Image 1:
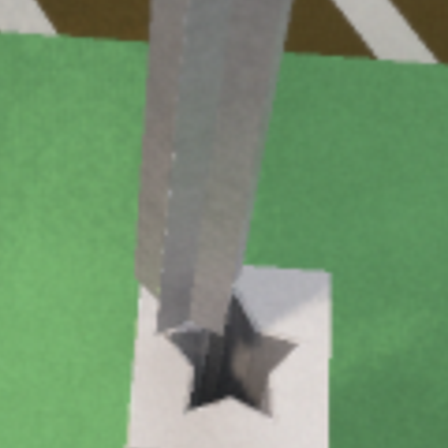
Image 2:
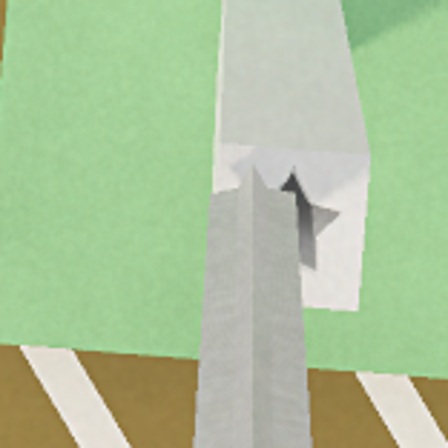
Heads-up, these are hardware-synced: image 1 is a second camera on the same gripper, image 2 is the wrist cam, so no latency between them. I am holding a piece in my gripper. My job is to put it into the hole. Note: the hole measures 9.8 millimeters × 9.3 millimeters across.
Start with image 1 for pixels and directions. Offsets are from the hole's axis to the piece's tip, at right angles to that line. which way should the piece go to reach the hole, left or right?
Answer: right

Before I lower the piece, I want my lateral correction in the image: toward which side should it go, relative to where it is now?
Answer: The right.

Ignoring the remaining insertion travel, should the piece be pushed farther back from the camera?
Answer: No.

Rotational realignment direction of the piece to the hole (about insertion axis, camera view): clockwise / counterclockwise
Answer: clockwise
